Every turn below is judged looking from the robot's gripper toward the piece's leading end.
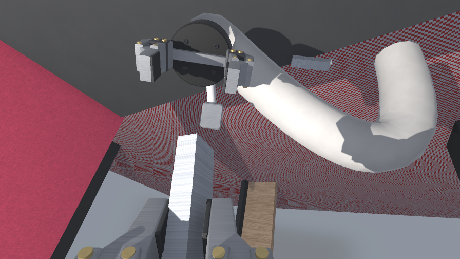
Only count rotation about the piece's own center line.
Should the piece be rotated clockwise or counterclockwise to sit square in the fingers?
Clockwise

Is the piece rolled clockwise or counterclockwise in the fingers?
Counterclockwise
